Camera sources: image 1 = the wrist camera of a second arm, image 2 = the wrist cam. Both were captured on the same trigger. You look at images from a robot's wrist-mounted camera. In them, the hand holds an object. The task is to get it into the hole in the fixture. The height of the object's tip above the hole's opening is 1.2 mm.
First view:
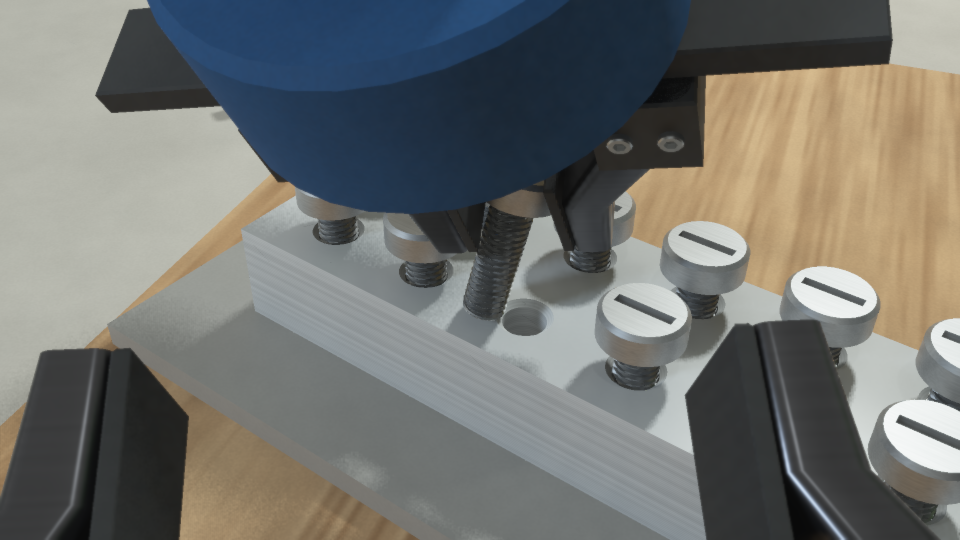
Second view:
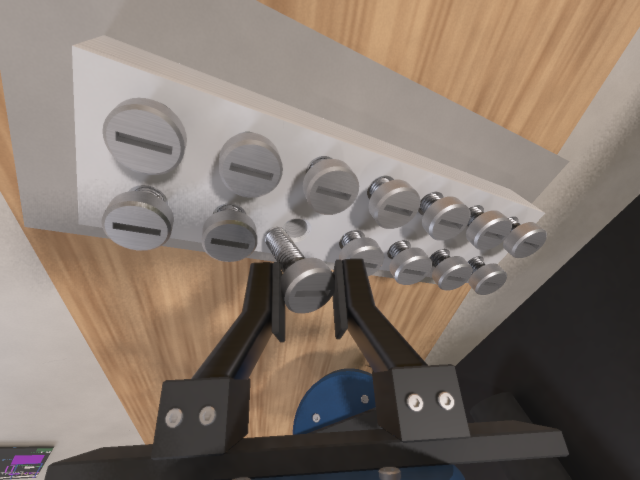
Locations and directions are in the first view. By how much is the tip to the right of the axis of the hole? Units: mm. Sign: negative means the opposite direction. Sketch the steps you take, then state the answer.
Tip at (483, 308), hole at (524, 316)
Gap along the axis ≈ 1.2 mm
Pushed straight in, it lands at (483, 312)
Its miss has a component of 41.7 px to the left
Scale that way ≈ 4.44 px/mm
Offset = 41.7 / 4.44 = 9.4 mm
Final answer: -9.4
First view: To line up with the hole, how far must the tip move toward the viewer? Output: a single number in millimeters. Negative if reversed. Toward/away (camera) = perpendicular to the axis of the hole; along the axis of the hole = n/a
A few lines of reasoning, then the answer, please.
The first view: tip at (483, 308), hole at (524, 316)
The second view: tip at (275, 236), hole at (296, 230)
Let g be the gap along the axis, d the offset away from the first view's camera, and s the offset to the right in the first view
s ≈ -9.4 mm
In the first view it looks 1.5 mm out along the axis: 0.77 g + 0.64 d + 0.02 s = 1.5
In the second view it looks -0.2 mm out along the axis: 0.62 g - 0.79 d = -0.2
Solving: g = 1.2 mm, d = 1.2 mm
Final answer: 1.2
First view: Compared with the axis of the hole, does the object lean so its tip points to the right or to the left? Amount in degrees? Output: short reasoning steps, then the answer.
Tip at (483, 308)
30 mm back along its center line: (516, 196)
If it were straight, that would be at (484, 196)
The difference has a component of 31.7 px to the right
At about 4.82 px/mm, that's 31.7 / 4.82 = 6.6 mm
Its tail end leans asin(6.6 / 30) = 13° that way, so its tip points to the left
Final answer: 13° left
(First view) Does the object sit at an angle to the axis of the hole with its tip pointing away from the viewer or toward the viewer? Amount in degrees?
3° toward
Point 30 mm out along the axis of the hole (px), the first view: (529, 205)
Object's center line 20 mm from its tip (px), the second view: (292, 262)
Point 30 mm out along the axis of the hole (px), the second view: (312, 280)
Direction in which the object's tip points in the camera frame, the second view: [-0.44, -0.50, 0.75]
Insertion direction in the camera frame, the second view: [-0.24, -0.62, 0.75]
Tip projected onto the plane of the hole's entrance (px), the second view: (274, 234)
